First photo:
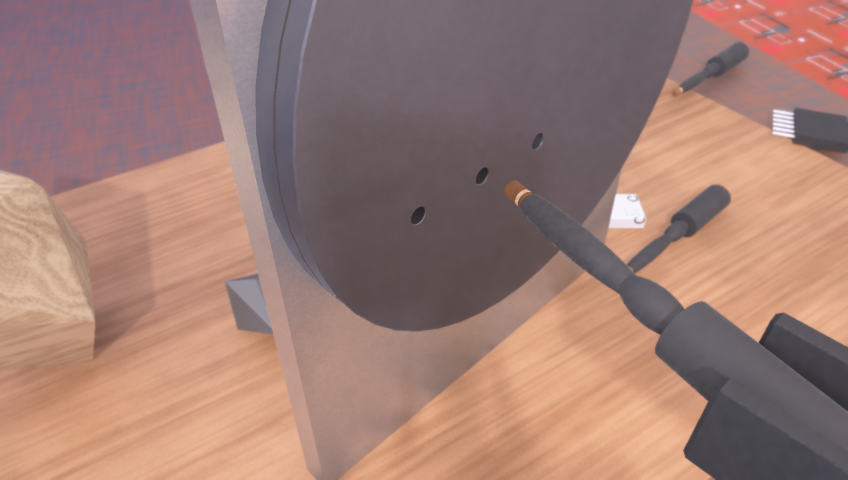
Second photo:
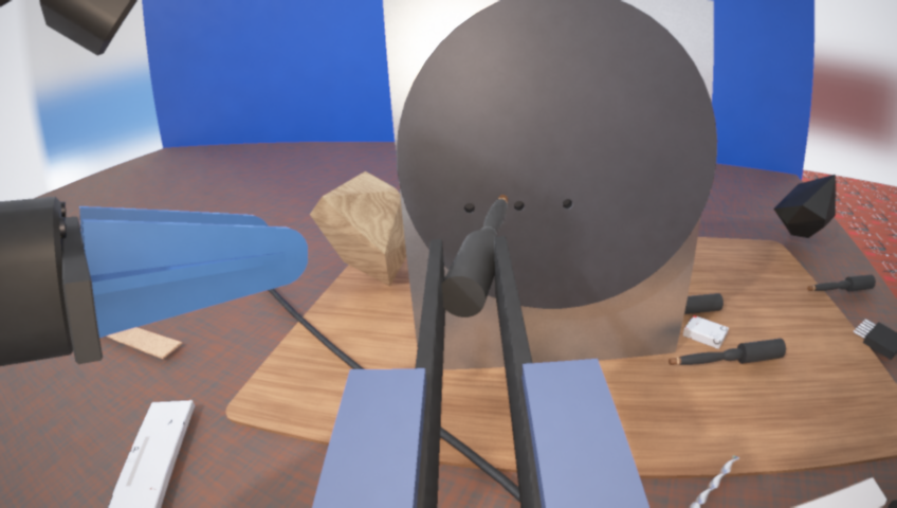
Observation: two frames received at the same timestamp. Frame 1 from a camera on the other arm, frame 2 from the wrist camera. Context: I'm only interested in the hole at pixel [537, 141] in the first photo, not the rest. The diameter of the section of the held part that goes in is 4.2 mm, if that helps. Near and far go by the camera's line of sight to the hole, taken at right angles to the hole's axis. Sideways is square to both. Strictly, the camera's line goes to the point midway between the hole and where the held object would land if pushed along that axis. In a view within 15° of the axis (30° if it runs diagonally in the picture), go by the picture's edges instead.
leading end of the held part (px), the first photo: (511, 188)
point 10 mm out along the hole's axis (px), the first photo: (567, 155)
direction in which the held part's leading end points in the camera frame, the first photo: [-0.52, -0.56, 0.64]
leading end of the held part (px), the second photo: (503, 199)
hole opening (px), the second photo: (567, 204)
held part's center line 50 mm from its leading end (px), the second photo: (482, 248)
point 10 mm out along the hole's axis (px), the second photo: (572, 211)
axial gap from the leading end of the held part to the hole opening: 16 mm
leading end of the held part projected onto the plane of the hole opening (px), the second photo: (500, 188)
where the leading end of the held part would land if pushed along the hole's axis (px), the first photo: (460, 160)

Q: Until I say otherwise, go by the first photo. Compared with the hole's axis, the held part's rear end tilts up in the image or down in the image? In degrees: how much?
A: down, 8°

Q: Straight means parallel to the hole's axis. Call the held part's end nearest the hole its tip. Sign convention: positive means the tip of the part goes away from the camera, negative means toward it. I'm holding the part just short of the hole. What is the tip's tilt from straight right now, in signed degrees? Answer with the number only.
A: 10

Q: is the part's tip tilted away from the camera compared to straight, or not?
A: yes

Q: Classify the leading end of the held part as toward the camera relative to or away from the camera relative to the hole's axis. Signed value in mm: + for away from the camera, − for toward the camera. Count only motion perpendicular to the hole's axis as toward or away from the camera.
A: -30

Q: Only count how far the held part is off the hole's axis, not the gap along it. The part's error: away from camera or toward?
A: Toward the camera.

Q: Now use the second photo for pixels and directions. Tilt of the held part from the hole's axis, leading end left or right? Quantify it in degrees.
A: right, 12°

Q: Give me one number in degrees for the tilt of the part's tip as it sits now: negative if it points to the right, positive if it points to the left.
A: -12°
